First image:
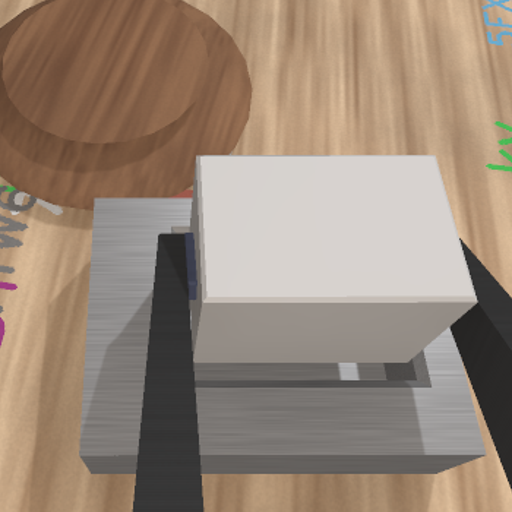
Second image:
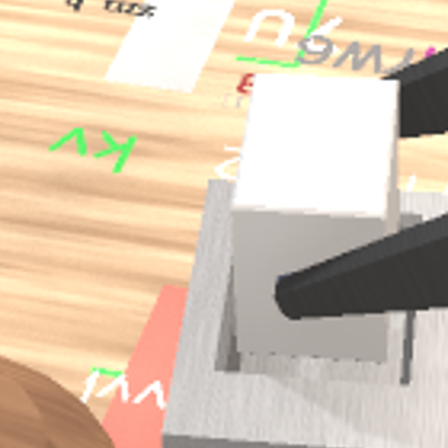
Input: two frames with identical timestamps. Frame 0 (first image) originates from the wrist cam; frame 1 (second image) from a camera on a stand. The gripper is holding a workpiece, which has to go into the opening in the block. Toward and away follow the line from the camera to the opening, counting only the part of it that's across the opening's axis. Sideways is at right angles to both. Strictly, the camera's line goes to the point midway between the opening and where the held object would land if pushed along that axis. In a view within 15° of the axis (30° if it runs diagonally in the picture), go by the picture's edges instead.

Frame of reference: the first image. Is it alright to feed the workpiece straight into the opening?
Yes. It's lined up and straight, so slide it straight in.
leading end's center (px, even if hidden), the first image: [291, 298]
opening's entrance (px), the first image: [291, 300]
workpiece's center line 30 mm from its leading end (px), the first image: [319, 238]
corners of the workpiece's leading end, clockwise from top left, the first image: [191, 242], [377, 241], [402, 360], [195, 360]
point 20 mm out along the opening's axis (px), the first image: [309, 264]
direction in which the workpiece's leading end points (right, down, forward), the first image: [0.01, 0.54, 0.84]
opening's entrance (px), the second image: [321, 290]
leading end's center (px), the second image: [320, 286]
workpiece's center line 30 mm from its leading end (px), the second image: [317, 166]
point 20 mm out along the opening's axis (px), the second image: [319, 211]
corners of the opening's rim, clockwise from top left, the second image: [250, 209], [413, 219], [400, 378], [224, 365]
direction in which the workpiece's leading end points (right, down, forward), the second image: [0.10, 0.88, 0.46]
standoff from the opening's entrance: 1.2 mm
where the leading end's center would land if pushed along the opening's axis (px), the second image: [320, 291]
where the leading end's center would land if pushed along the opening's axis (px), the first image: [290, 299]
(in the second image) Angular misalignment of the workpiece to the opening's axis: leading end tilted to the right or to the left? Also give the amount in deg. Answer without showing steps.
left, 0.1 deg
